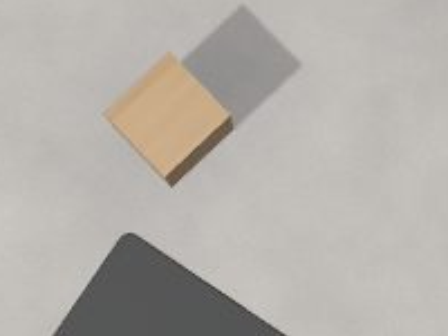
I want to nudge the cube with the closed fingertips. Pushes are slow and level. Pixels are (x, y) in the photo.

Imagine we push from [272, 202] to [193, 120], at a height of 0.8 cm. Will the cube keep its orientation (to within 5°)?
No.
